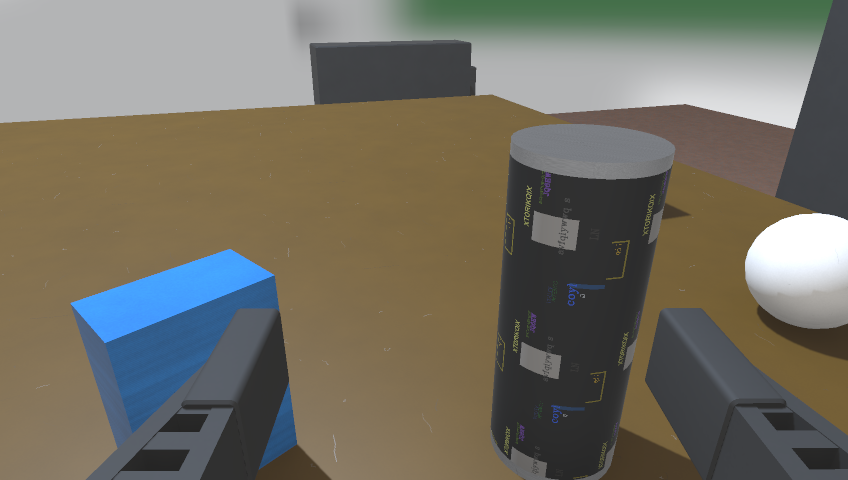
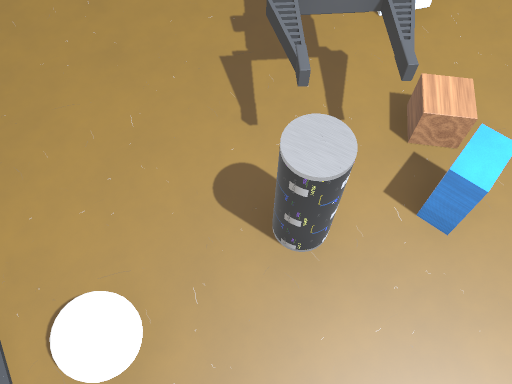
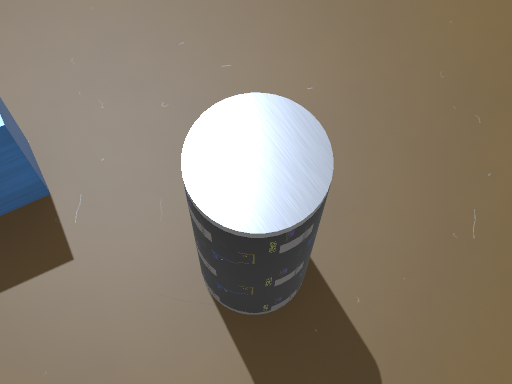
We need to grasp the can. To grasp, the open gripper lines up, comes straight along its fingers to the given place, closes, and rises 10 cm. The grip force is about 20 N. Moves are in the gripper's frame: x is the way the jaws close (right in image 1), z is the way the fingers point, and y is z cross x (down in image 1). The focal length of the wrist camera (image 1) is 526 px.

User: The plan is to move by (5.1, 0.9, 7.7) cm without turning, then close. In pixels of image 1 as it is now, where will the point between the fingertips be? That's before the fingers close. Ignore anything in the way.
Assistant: (592, 236)

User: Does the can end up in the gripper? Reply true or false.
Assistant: true
